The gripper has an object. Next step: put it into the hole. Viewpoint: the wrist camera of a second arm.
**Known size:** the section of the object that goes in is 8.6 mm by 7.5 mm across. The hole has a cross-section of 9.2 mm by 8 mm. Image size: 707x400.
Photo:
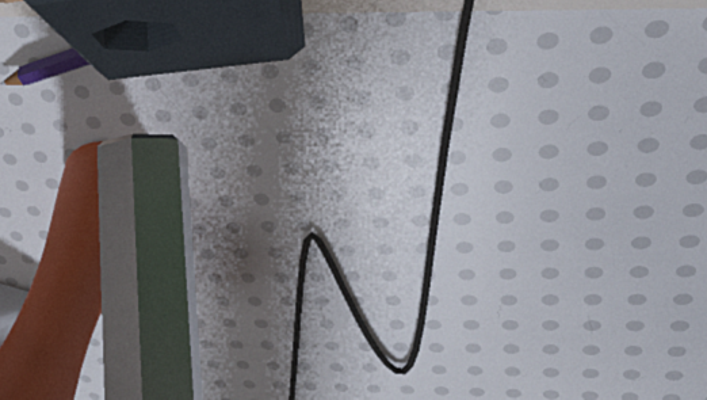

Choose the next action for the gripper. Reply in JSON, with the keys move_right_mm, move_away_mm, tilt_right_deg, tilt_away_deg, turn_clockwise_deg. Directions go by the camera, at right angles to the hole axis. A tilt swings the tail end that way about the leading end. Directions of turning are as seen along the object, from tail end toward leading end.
{"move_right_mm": 0.0, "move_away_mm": 0.0, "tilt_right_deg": 0, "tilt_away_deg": 0, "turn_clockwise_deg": 0}
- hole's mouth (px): (137, 36)
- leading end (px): (142, 141)
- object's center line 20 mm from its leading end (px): (153, 374)
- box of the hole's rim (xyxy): [92, 20, 181, 50]
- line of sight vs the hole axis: 70°
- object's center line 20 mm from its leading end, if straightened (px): (153, 374)
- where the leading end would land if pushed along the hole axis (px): (137, 36)
